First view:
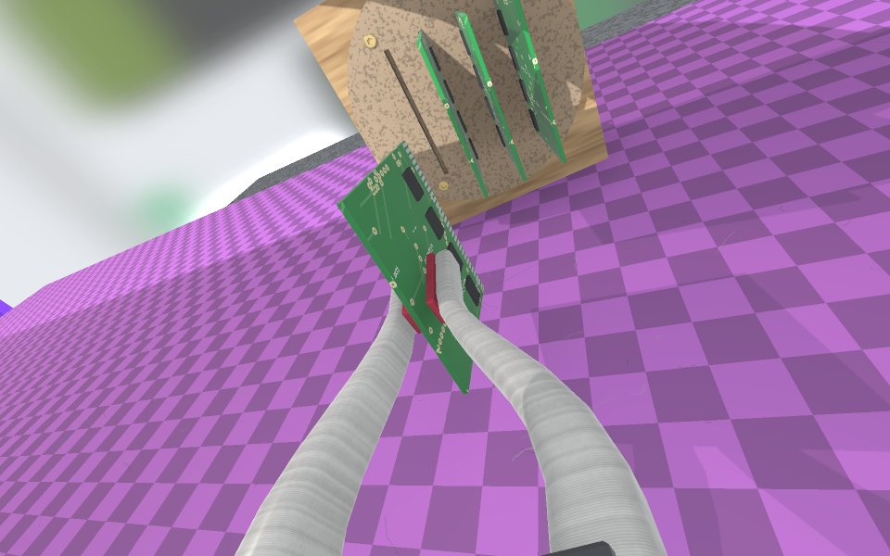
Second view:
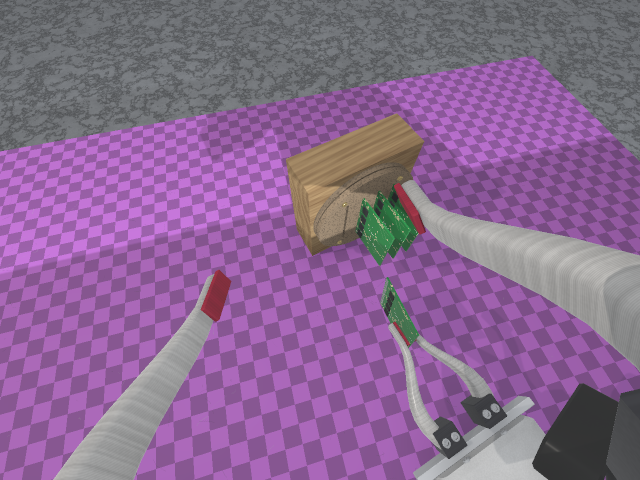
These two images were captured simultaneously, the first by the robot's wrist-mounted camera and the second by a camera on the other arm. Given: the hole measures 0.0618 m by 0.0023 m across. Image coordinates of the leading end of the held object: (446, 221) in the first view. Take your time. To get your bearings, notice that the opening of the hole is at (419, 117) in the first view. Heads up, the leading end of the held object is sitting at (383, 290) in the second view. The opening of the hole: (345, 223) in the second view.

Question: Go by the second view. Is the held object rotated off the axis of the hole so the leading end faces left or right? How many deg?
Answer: right, 7°

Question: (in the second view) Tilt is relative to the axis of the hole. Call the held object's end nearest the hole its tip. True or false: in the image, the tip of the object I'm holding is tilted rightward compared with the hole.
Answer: True

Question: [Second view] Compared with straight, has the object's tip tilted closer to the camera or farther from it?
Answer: Farther from the camera.

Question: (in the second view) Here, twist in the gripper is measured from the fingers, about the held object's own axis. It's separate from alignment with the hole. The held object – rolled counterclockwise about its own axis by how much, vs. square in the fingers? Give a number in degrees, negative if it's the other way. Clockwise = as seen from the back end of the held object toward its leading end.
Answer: -1

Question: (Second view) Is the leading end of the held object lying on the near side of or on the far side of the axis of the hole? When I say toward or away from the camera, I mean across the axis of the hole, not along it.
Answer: far side

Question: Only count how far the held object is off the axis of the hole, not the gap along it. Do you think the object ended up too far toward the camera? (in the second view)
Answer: No

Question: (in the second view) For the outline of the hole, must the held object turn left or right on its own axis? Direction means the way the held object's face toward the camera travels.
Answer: right

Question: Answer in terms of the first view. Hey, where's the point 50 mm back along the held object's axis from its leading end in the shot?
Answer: (412, 307)

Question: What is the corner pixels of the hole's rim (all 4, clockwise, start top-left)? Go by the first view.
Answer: (384, 52), (388, 49), (448, 172), (444, 174)

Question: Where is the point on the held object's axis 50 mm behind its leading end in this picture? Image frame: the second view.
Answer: (410, 342)

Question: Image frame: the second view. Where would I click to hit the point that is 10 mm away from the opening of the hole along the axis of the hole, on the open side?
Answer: (350, 231)

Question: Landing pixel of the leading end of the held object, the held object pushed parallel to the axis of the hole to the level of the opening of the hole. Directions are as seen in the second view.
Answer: (344, 233)

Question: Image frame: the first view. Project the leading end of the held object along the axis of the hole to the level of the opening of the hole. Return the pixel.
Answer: (441, 155)
